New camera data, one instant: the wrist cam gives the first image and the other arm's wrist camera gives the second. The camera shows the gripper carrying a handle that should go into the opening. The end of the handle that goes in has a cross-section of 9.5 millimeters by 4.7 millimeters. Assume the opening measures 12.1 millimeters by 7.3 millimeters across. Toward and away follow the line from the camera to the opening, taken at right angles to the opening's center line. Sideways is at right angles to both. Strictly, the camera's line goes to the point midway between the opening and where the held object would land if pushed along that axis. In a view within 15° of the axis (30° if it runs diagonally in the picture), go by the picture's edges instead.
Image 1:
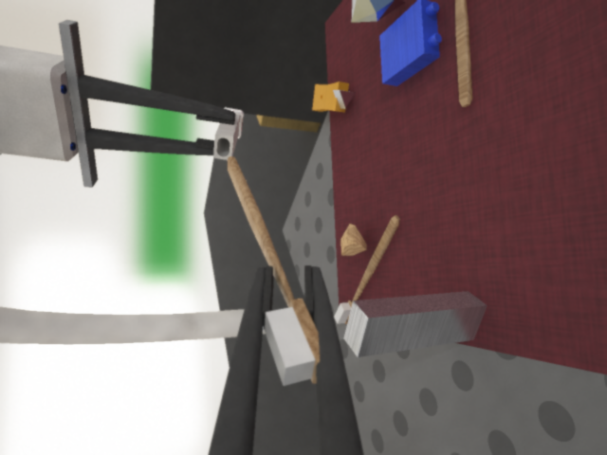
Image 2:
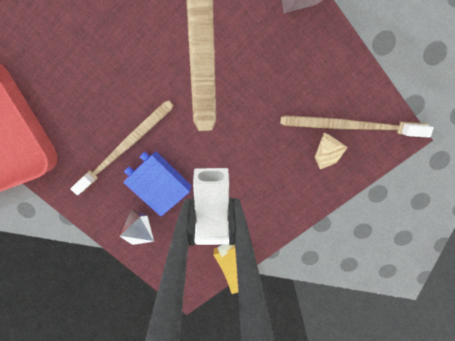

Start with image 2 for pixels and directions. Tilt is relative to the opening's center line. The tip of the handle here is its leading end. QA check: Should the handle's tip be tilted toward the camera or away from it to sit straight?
The tip should be tilted 19° away from the camera.

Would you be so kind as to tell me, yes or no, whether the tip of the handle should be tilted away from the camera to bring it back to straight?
Yes

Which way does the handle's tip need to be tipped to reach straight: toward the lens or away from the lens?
Away from the lens, by 19°.

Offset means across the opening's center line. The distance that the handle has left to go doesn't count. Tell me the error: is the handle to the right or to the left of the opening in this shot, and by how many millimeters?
To the left, 1.9 millimeters

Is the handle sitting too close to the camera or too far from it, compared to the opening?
Too far

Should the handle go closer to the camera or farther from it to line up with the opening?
Closer
